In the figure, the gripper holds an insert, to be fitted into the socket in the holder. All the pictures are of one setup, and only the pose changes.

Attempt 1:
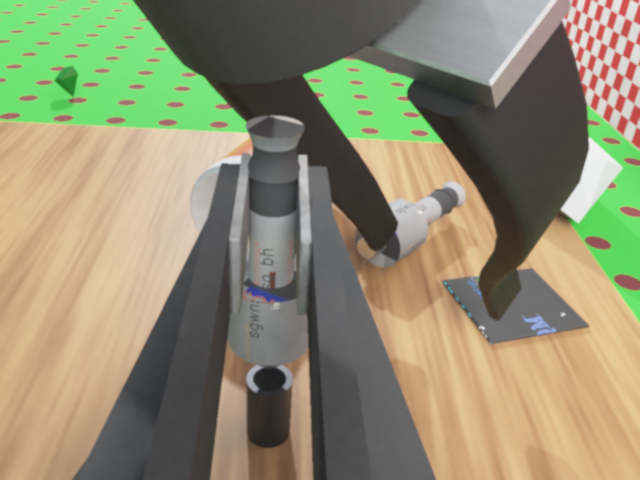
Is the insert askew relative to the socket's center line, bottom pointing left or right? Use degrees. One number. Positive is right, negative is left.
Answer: 0
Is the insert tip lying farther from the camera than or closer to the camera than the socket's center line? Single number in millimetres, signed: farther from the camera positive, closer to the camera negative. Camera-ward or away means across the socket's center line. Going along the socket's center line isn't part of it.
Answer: +2.6
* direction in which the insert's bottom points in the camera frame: [-0.06, 0.84, 0.53]

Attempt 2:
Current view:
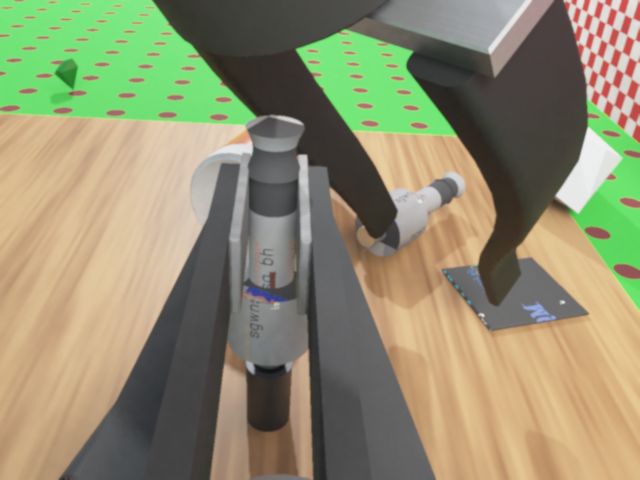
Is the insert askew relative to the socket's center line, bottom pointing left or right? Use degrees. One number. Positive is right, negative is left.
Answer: 0
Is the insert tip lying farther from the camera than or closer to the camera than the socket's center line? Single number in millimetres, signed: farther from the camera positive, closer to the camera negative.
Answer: 0.0
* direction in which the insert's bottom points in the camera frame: [-0.06, 0.84, 0.53]

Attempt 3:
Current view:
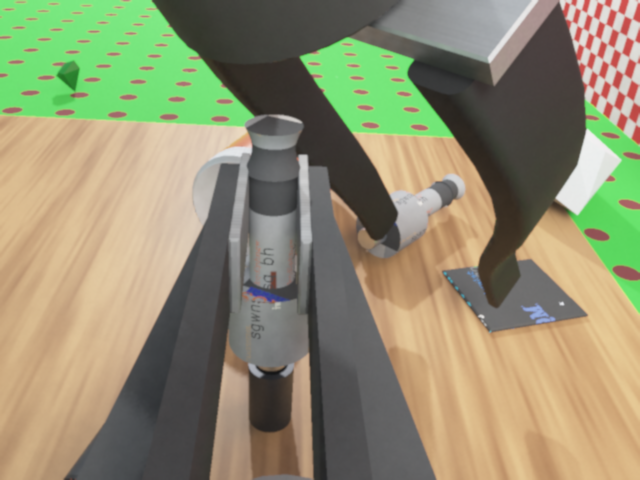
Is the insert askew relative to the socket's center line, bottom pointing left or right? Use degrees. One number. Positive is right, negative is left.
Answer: +1
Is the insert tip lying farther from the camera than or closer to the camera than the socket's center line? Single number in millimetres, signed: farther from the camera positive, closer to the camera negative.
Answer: -2.4
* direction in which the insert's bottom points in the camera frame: [-0.05, 0.86, 0.51]
